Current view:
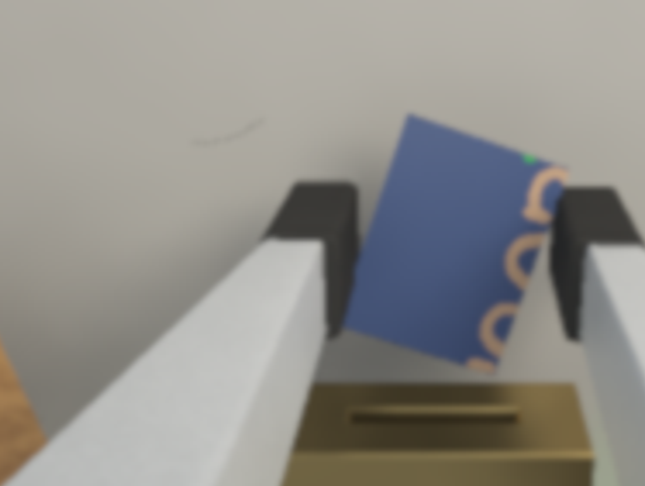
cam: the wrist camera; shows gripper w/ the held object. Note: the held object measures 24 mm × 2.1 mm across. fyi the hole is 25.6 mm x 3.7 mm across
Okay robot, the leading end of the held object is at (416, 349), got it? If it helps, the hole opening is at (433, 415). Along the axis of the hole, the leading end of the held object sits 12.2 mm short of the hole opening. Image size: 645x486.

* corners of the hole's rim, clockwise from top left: (350, 408), (516, 408), (518, 422), (347, 421)
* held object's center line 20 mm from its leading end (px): (461, 221)
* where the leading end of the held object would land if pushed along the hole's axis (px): (415, 420)

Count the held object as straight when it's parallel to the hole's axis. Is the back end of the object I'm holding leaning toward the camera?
No.

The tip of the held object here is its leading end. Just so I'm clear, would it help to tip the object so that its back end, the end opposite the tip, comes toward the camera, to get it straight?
Yes

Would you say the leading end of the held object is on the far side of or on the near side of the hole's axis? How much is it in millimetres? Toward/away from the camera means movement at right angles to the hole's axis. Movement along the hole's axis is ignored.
near side, 1.5 mm

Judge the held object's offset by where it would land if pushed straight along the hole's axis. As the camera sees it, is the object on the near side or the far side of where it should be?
the near side

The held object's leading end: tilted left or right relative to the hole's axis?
left

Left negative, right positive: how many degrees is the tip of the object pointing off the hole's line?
-18.4°
